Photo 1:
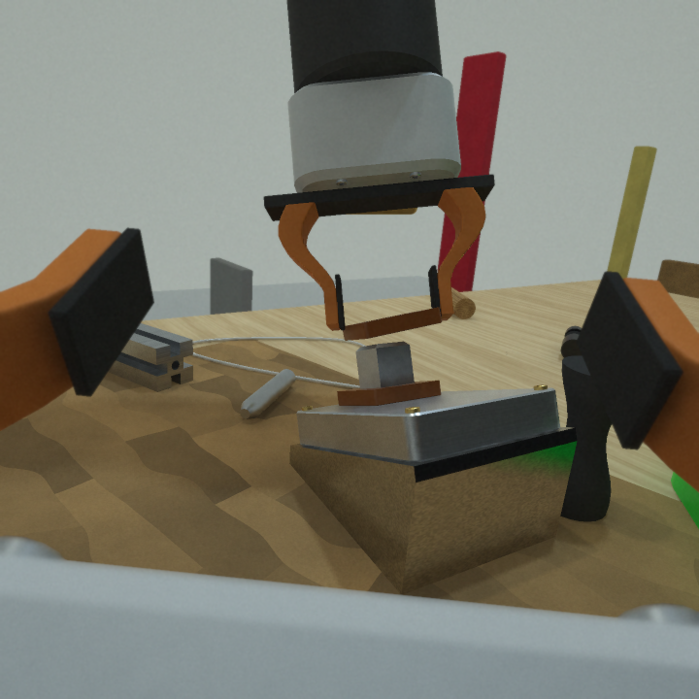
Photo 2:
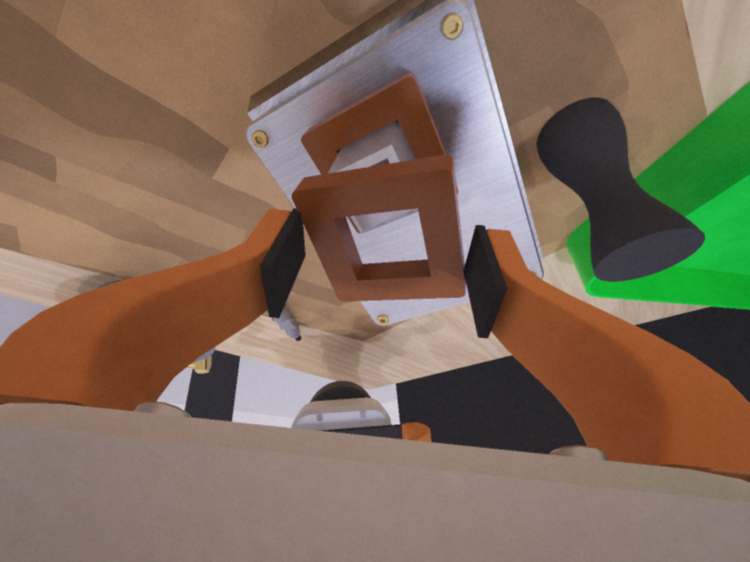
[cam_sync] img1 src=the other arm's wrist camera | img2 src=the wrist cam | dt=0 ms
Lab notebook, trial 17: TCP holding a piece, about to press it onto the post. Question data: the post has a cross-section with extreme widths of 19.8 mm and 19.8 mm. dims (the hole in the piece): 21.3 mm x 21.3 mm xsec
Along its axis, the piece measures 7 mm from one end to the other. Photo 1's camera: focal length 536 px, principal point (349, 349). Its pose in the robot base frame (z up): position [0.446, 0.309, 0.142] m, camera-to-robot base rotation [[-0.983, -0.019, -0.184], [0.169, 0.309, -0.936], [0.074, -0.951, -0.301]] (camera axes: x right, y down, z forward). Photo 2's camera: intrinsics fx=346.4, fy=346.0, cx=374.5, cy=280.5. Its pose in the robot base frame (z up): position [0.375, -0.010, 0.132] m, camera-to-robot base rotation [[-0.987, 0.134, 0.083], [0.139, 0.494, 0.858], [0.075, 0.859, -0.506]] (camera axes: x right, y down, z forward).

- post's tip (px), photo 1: (381, 344)
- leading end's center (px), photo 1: (391, 332)
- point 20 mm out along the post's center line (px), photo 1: (377, 304)
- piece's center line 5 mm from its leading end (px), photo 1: (389, 322)
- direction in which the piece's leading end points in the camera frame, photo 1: [0.20, 0.98, 0.05]
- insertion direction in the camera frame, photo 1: [0.12, 0.99, -0.04]
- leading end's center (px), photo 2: (388, 231)
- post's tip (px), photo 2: (374, 196)
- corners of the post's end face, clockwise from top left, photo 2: (334, 183), (387, 158), (412, 209), (362, 229)
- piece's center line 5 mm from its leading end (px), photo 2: (385, 242)
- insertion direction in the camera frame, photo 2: [0.11, -0.63, 0.77]
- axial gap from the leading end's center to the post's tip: 5.0 mm
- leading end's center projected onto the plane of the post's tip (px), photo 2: (390, 222)
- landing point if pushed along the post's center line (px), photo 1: (392, 342)
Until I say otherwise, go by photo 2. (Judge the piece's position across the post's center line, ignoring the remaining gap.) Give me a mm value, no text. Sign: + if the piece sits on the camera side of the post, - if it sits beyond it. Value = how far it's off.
-6.8
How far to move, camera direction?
6.8 mm toward the camera.
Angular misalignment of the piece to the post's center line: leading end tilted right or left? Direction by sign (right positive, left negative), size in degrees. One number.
4.0
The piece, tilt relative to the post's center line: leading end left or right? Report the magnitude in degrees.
right, 4.0°
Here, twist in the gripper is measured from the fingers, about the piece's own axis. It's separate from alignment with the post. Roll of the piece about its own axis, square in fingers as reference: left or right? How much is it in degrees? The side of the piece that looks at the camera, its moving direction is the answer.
left, 17.6°
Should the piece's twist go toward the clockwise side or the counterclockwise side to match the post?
counterclockwise
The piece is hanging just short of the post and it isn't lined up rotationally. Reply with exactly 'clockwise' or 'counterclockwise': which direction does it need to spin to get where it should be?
counterclockwise
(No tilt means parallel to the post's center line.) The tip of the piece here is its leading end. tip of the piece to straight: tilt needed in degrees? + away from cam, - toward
+5.5°
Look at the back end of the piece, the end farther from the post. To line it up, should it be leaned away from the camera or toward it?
Toward it
